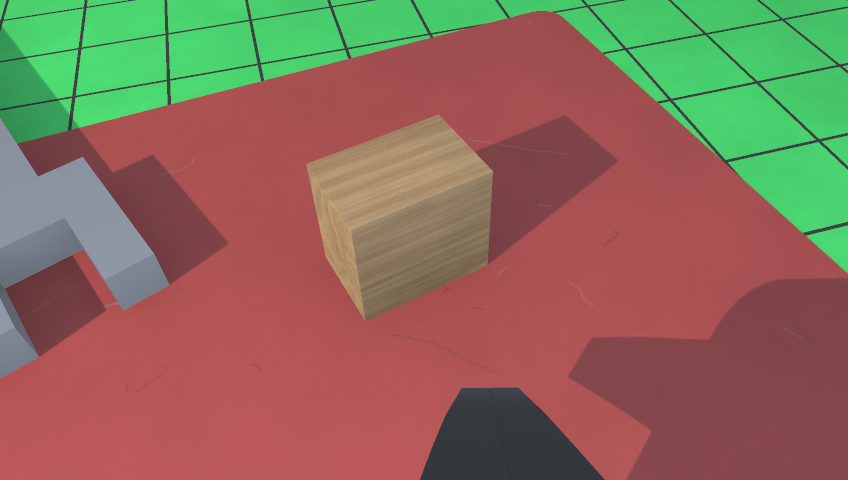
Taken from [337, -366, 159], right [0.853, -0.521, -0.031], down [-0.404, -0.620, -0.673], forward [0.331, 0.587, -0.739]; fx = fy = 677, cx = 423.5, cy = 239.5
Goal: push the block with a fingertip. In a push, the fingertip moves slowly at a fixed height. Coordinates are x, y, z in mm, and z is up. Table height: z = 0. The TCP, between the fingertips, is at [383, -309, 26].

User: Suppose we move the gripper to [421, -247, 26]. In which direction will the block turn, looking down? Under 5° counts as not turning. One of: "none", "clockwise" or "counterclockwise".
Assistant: counterclockwise

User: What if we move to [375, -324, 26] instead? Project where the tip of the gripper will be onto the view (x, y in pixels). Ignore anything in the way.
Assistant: [499, 478]

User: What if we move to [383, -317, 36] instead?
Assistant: [511, 407]

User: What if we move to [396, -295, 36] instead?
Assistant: [497, 304]

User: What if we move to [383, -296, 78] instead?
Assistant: [457, 196]
